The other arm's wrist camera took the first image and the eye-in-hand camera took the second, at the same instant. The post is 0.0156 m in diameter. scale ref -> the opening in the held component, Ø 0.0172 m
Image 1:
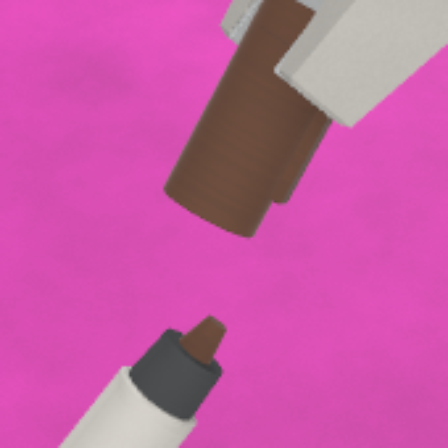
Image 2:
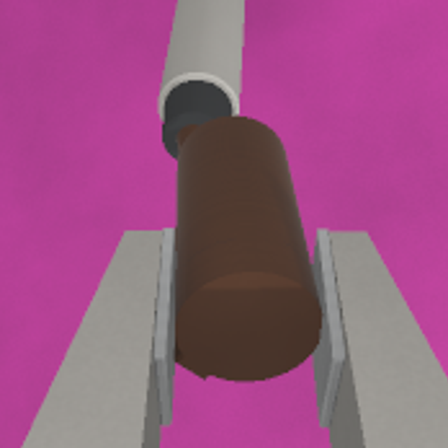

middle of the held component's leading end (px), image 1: x=207, y=213
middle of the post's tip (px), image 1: x=217, y=322
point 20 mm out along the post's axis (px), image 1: x=280, y=244
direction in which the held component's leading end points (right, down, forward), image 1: [-0.48, 0.86, 0.18]
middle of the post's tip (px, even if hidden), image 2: x=191, y=161
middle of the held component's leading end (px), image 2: x=231, y=164
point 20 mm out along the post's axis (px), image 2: x=183, y=227
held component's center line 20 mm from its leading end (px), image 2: x=238, y=229
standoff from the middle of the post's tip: 15.7 mm
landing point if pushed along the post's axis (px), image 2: x=235, y=114
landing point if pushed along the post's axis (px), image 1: x=158, y=275

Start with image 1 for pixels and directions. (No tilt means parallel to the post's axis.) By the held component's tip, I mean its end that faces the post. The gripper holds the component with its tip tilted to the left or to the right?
The tip is tilted to the right.

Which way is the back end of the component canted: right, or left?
It's canted left.

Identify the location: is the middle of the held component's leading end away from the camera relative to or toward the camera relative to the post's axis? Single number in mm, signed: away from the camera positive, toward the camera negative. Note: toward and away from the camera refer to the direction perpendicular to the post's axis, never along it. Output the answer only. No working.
0.8
